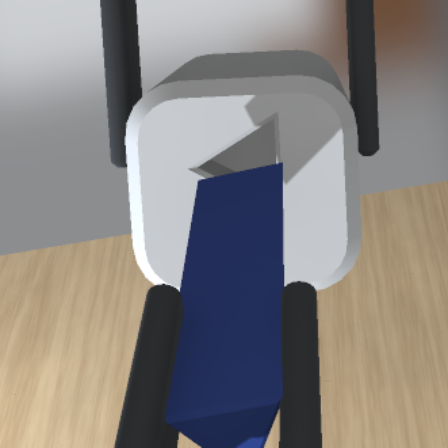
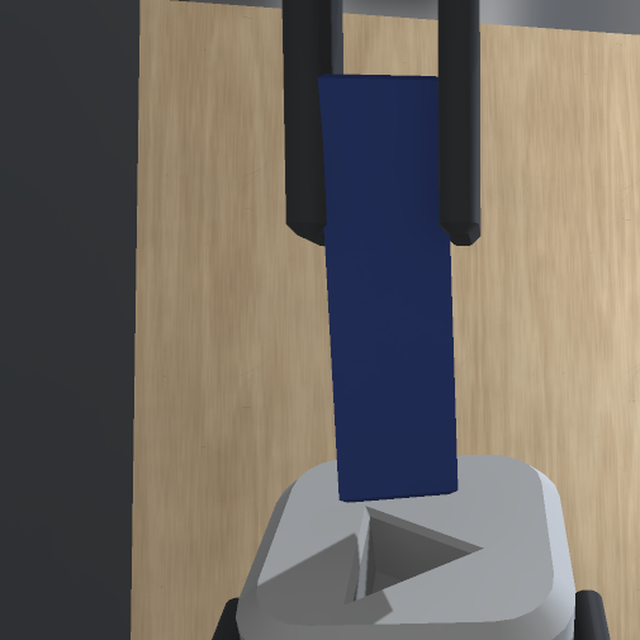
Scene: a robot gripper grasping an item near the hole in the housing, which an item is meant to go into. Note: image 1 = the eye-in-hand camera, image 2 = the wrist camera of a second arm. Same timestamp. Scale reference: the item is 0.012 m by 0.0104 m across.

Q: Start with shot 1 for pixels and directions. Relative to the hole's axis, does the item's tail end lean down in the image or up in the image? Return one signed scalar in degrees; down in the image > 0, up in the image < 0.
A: 18
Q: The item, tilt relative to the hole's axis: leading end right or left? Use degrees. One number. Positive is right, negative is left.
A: -1
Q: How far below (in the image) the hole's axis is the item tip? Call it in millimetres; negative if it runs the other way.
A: 1.9
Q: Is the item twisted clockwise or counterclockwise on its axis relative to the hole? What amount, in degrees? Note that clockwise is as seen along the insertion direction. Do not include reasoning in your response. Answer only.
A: clockwise, 19 degrees
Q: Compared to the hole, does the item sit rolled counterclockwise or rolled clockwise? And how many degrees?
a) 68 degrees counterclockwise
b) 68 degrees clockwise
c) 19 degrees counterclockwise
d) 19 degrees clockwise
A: d
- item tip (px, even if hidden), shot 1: [246, 190]
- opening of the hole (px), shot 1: [249, 166]
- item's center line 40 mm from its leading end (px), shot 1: [231, 426]
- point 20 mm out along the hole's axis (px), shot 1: [240, 203]
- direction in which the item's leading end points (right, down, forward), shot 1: [-0.01, -0.41, 0.91]
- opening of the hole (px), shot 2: [398, 550]
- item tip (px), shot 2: [397, 489]
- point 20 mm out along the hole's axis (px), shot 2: [383, 385]
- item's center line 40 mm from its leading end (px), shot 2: [379, 94]
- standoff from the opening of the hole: 6.5 mm
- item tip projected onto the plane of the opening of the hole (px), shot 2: [401, 538]
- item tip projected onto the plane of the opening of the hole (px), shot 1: [249, 178]
